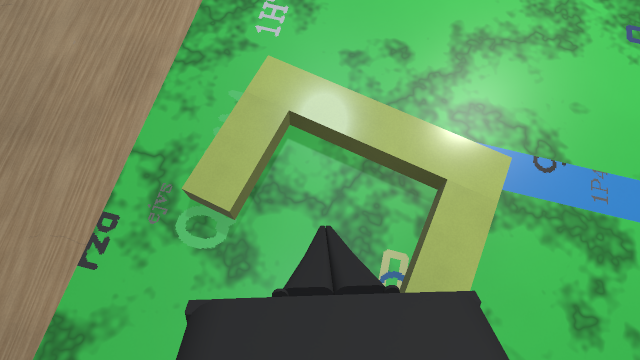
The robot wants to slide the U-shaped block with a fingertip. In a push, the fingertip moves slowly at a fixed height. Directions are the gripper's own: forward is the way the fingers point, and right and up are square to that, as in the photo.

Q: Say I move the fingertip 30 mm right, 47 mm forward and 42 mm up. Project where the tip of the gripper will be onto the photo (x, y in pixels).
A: (380, 108)

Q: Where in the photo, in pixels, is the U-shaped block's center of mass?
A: (358, 161)

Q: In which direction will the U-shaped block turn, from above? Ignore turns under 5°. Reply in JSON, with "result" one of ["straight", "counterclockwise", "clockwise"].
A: {"result": "straight"}
